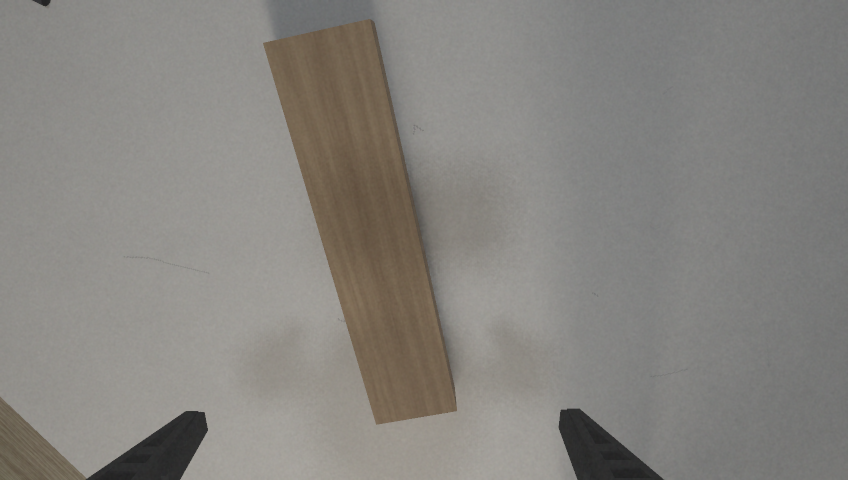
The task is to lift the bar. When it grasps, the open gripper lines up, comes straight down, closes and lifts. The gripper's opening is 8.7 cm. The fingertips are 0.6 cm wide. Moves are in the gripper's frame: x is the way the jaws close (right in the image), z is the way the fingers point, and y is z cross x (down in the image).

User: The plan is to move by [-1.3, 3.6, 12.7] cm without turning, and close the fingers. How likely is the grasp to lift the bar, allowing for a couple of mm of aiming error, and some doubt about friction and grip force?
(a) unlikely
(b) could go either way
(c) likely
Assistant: c

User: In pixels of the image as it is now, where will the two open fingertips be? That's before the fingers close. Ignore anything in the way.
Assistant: [293, 305] and [463, 304]

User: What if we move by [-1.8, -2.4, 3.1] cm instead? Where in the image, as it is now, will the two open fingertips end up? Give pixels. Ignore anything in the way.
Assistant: [175, 280] and [477, 278]

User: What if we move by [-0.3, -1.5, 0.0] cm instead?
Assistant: [183, 370] and [551, 368]

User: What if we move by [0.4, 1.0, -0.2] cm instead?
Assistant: [226, 458] and [573, 456]
